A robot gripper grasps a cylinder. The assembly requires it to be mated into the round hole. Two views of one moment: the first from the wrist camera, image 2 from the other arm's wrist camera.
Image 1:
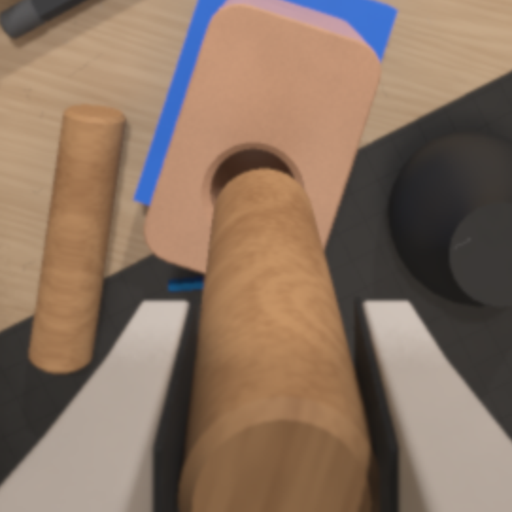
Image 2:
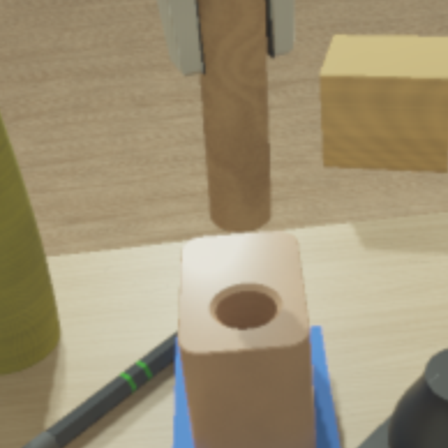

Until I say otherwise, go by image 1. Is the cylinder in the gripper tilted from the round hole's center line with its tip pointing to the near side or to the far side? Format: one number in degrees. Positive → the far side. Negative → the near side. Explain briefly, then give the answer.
Tip at [263, 217]
50 mm back along its center line: [270, 338]
If it were straight, that would be at [257, 339]
The difference has a component of 2.0 px to the near side
At about 7.0 px/mm, that's 2.0 / 7.0 = 0.3 mm
Its back end leans asin(0.3 / 50) = 0° that way
So: 0

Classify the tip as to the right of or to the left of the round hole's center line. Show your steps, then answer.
Tip at [263, 217], round hole at [253, 194]
Gap along the axis ≈ 32.0 mm
Pushed straight in, it lands at [265, 171]
Its miss has a component of 10.4 px right
Scale that way ≈ 4.09 px/mm
Offset = 10.4 / 4.09 = 2.5 mm
So: right

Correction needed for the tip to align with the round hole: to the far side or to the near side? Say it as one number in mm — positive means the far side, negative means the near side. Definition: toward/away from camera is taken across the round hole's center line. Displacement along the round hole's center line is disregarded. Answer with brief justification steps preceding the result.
Image 1: tip at [263, 217], round hole at [253, 194]
Image 2: tip at [241, 218], round hole at [245, 305]
Let g be the gap along the axis, d the offset away from image 1's camera, and s the offset to the right in image 1
s ≈ 2.6 mm
In image 1 it looks 4.3 mm out along the axis: 0.3 g + 0.95 d - 0.02 s = 4.3
In image 2 it looks 28.8 mm out along the axis: 0.78 g - 0.61 d + 0.14 s = 28.8
Solving: g = 32.1 mm, d = -5.6 mm
So: 5.6

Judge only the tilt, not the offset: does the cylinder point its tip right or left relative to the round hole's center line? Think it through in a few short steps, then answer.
Tip at [263, 217]
50 mm back along its center line: [270, 338]
If it were straight, that would be at [257, 339]
The difference has a component of 13.5 px right
At about 7.1 px/mm, that's 13.5 / 7.1 = 1.9 mm
Its back end leans asin(1.9 / 50) = 2° that way, so its tip points left
So: left

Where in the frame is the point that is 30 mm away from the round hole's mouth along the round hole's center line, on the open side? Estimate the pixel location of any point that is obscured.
[248, 240]

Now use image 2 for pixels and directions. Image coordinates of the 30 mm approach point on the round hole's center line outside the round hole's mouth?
[238, 233]

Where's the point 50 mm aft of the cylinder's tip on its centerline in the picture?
[233, 80]

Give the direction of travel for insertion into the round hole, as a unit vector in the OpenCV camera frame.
[0.08, 0.84, 0.54]

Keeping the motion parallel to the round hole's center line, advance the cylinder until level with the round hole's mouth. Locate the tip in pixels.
[248, 294]
